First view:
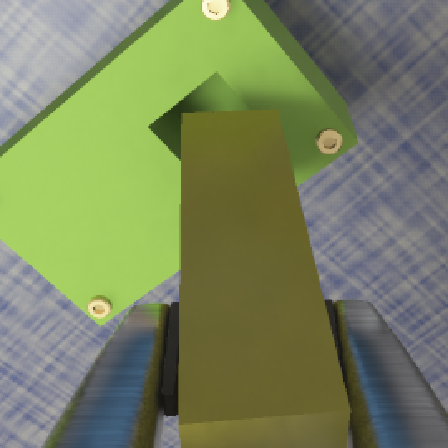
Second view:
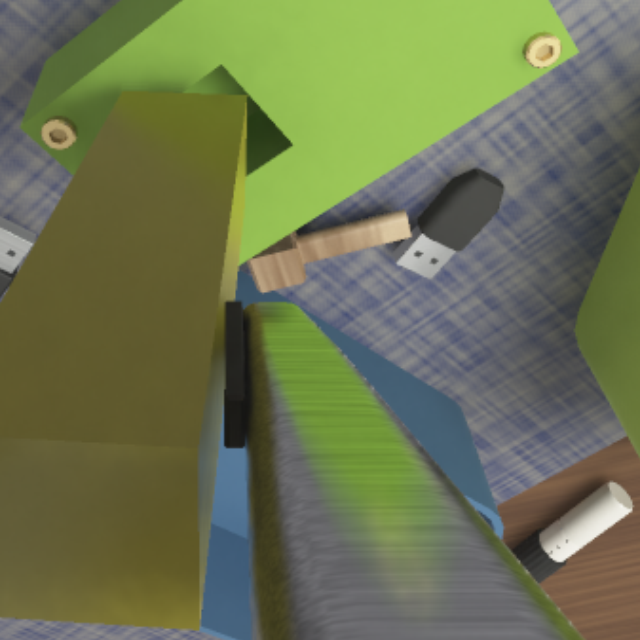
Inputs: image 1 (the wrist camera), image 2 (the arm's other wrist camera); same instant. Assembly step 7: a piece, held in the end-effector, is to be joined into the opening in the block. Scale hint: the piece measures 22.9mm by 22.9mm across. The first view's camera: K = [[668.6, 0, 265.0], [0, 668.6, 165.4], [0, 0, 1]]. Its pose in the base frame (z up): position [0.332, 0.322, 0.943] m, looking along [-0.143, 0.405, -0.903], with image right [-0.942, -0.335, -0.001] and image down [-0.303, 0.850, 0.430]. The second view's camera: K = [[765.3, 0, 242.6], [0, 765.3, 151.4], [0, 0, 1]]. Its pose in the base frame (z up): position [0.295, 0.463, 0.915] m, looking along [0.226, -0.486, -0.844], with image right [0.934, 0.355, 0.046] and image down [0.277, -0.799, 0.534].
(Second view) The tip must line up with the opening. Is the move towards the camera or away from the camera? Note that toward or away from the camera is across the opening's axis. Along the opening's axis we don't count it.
away
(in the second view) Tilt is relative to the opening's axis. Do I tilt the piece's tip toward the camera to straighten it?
Yes.
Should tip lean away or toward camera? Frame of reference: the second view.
toward
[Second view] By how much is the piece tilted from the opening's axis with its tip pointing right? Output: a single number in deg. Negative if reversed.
6
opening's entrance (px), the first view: (212, 132)
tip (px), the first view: (231, 151)
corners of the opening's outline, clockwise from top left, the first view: (147, 126), (216, 71), (276, 139), (207, 189)
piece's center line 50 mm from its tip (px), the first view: (246, 295)
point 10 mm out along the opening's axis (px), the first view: (209, 148)
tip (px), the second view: (185, 149)
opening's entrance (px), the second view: (212, 138)
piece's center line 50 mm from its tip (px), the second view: (139, 307)
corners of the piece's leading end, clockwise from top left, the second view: (122, 90), (247, 95), (244, 205), (128, 200)
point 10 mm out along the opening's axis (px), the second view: (213, 165)
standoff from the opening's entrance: 7.4 mm
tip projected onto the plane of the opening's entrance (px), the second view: (186, 130)
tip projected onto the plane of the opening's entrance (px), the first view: (232, 139)
